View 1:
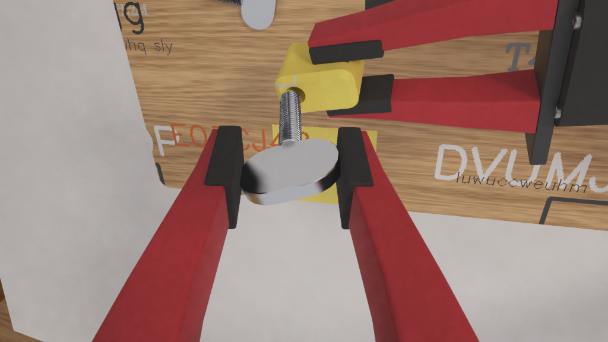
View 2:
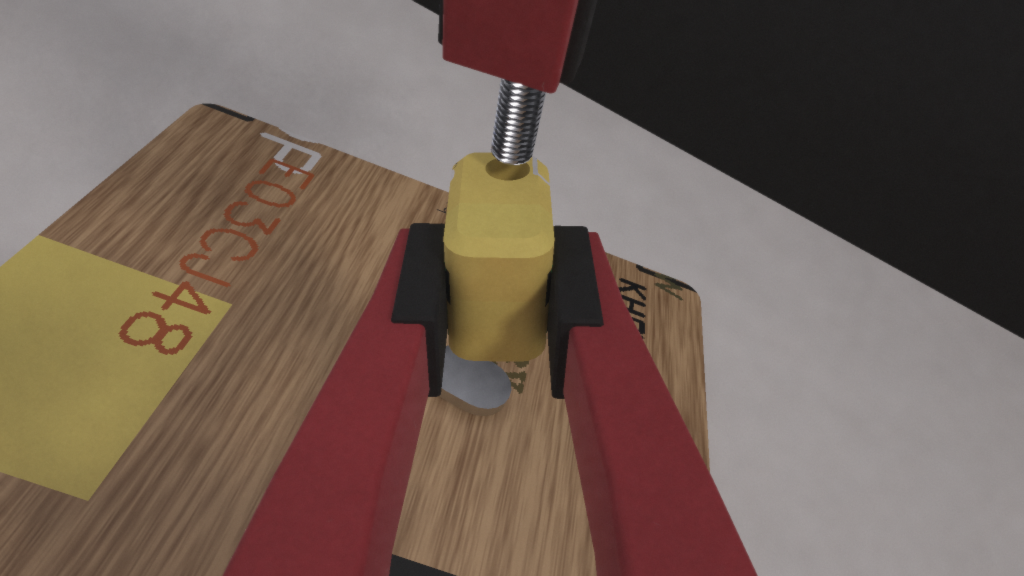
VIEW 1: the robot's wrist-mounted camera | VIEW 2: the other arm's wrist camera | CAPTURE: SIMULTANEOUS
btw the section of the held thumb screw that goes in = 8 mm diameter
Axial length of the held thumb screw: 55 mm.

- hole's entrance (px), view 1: [295, 95]
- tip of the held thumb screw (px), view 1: [290, 99]
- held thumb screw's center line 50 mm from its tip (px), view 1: [289, 184]
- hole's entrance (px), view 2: [507, 168]
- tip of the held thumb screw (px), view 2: [511, 151]
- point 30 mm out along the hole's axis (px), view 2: [512, 1]
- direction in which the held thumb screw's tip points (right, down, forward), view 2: [-0.13, 0.57, 0.81]
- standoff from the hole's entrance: 3 mm
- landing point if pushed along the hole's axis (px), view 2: [511, 165]
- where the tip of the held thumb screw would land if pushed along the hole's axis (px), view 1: [292, 94]

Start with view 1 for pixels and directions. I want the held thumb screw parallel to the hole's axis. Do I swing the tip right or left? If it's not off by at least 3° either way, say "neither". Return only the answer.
right

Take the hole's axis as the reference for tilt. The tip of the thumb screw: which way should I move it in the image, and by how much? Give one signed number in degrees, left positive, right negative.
-9°

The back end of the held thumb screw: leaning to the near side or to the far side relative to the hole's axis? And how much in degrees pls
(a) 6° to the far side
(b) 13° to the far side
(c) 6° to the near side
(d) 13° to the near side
d

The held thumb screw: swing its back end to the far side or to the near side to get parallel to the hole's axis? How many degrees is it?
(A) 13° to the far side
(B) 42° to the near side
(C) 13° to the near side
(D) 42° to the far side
A
